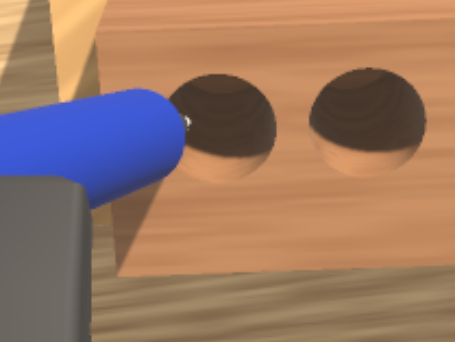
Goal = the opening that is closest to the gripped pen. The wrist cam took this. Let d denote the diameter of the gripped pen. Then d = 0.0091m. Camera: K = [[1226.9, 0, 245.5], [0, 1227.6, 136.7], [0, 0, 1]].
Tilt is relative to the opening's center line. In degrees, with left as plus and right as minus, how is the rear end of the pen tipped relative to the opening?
+16°
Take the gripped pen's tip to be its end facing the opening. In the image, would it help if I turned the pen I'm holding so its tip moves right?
No
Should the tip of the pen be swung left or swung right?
It should be swung left.
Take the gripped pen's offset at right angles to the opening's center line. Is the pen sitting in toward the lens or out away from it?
in
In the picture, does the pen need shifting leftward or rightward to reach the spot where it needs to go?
It needs shifting rightward.
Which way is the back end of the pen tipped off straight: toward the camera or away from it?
The back end is tipped toward the camera.
